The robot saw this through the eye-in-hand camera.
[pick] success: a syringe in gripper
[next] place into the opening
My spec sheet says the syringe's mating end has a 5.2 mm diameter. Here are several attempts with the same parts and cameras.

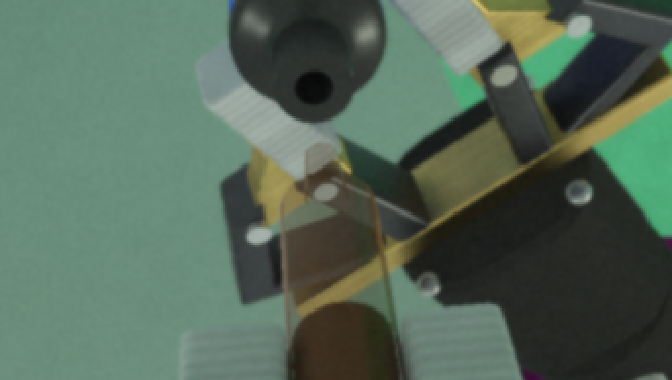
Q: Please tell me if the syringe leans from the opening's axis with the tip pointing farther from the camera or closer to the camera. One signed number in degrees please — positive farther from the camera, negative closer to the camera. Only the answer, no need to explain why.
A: 0
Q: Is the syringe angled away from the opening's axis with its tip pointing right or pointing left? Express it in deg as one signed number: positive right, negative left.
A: 0
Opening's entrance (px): (314, 88)
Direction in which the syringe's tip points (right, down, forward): [-0.12, -0.55, 0.83]

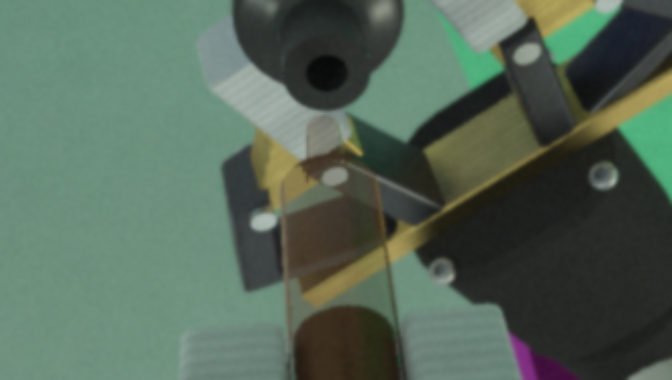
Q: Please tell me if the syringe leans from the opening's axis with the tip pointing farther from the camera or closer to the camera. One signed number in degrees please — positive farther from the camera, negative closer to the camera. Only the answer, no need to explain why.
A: -4
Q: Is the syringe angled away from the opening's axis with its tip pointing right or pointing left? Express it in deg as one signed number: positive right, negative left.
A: 1
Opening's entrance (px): (326, 73)
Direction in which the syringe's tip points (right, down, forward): [-0.11, -0.64, 0.76]

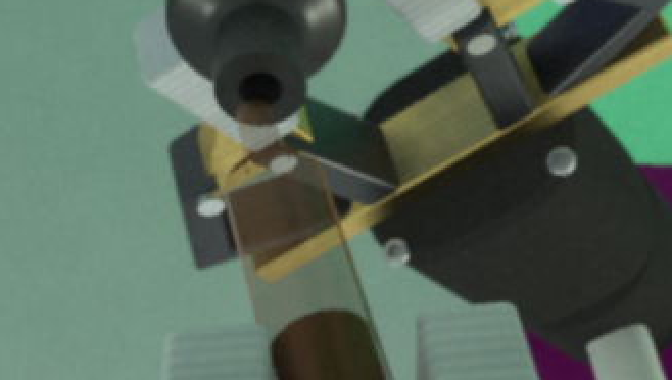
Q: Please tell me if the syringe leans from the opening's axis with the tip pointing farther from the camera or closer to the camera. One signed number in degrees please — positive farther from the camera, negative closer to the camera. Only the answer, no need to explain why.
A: -3
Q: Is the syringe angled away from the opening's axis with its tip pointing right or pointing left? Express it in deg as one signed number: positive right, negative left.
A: -10
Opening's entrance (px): (260, 90)
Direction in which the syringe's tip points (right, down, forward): [-0.28, -0.69, 0.67]

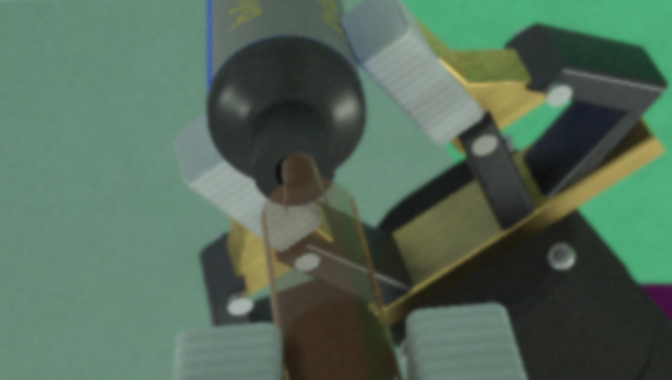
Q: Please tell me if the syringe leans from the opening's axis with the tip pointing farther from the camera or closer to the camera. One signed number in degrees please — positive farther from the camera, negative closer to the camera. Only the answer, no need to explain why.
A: 1
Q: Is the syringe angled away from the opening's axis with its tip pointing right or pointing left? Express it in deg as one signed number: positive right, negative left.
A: -2
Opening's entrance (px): (294, 172)
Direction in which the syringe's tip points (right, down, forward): [-0.18, -0.52, 0.84]

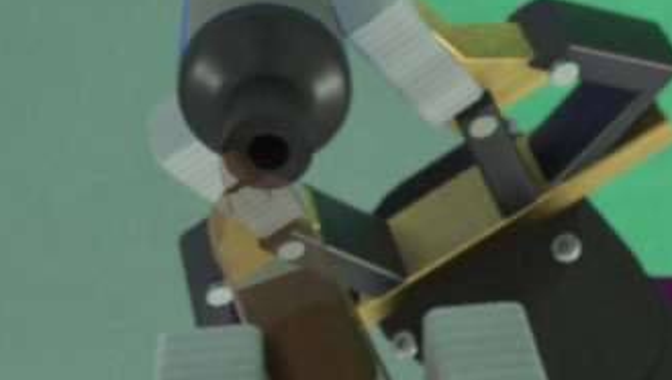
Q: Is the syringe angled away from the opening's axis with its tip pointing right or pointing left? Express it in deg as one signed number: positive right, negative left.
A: -13
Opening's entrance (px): (268, 152)
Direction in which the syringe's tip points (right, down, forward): [-0.33, -0.53, 0.78]

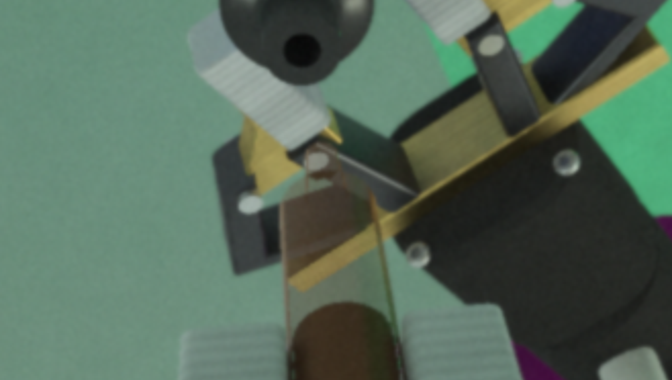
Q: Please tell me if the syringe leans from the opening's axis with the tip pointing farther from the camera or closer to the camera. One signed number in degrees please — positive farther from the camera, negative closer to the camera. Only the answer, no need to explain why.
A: 0
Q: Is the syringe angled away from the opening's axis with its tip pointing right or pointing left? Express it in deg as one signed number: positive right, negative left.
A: 0
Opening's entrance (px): (302, 50)
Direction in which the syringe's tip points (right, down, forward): [-0.12, -0.55, 0.83]

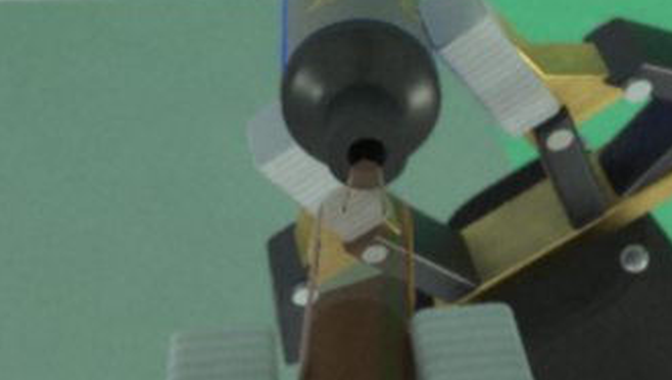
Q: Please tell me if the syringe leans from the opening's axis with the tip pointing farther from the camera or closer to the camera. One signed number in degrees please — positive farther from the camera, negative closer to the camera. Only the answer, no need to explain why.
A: 3
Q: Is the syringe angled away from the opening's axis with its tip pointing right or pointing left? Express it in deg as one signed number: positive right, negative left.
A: 4
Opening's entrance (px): (367, 154)
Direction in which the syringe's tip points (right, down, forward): [-0.01, -0.48, 0.88]

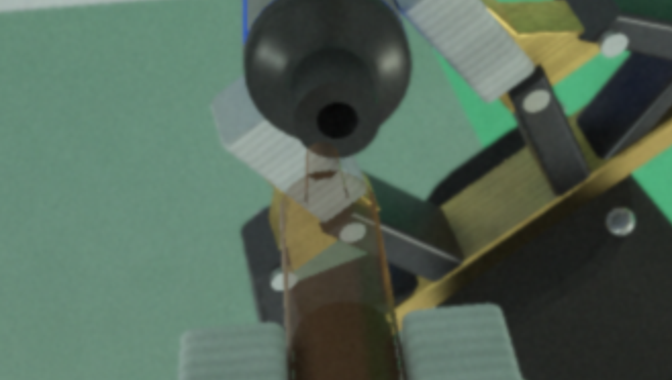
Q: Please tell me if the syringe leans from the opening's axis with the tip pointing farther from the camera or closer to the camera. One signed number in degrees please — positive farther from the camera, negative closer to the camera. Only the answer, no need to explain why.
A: -2
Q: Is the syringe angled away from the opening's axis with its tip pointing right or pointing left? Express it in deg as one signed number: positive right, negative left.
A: 1
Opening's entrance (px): (337, 120)
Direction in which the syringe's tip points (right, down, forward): [-0.12, -0.55, 0.83]
